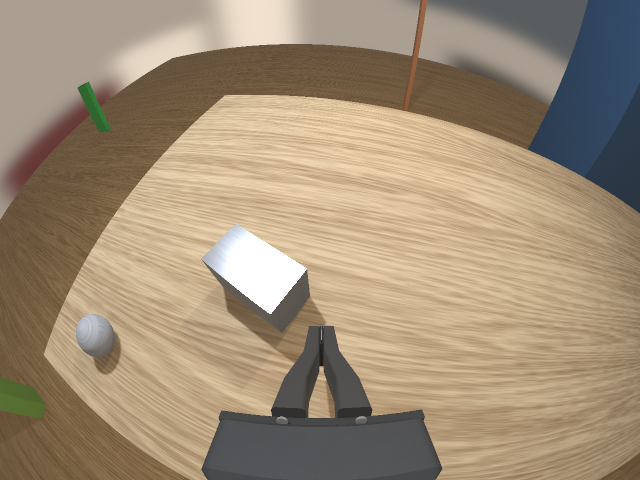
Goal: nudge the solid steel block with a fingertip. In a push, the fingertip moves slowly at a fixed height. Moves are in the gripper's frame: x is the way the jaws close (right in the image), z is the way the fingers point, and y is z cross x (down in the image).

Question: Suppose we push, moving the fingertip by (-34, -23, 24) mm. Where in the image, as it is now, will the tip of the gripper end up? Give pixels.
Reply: (277, 295)

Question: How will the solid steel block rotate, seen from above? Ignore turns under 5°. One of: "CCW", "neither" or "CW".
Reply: neither

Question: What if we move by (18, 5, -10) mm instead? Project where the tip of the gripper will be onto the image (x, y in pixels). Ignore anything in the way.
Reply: (347, 350)

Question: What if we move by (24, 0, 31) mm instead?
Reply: (349, 316)

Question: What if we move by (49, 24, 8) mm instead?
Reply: (382, 354)

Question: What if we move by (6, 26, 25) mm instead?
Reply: (328, 345)

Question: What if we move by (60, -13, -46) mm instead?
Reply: (427, 356)

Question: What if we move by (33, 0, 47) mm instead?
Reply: (357, 307)

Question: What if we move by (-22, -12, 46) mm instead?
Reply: (295, 296)

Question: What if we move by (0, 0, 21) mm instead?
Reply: (321, 323)
